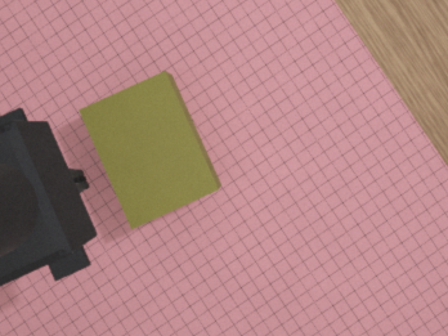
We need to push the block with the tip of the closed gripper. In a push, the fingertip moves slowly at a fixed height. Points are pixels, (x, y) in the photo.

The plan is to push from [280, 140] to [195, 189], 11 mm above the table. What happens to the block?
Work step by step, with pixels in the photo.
In the photo, it goes mostly left.
The center of mass is at [152, 148].
The push's line passes below the center of mass.
Pushing left, below the center of mass, turns it clockwise.
Answer: It slides, and turns clockwise by about 20° (seen from above).
